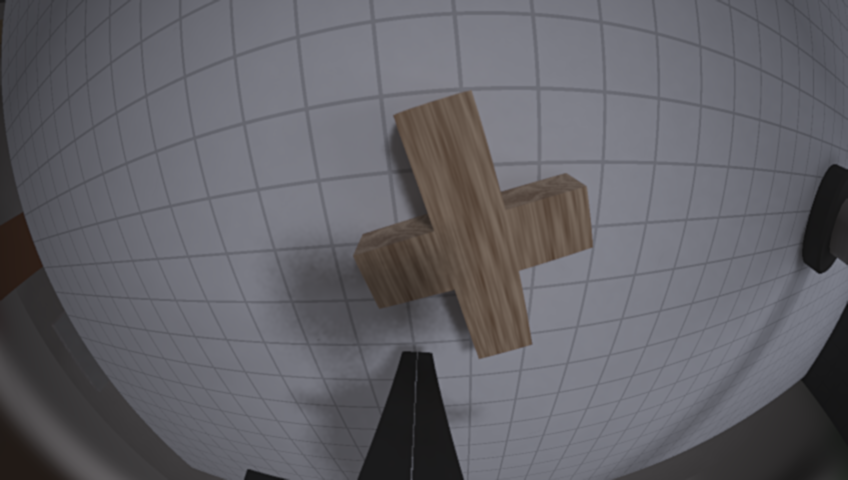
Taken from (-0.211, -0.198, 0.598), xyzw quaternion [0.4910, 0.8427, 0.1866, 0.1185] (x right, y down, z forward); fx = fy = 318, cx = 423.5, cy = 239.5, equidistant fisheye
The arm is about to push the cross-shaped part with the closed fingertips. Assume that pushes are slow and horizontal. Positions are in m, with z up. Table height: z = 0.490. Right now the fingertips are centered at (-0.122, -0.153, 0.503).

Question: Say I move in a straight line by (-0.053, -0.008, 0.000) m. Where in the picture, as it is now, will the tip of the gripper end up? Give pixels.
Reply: (472, 251)

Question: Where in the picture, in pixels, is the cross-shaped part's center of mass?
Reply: (475, 240)

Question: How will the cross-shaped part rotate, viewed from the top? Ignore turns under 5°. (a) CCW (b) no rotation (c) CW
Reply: b

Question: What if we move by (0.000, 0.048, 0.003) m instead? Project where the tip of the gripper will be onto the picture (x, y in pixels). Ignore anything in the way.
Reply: (505, 391)

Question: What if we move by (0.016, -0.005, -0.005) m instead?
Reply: (392, 363)
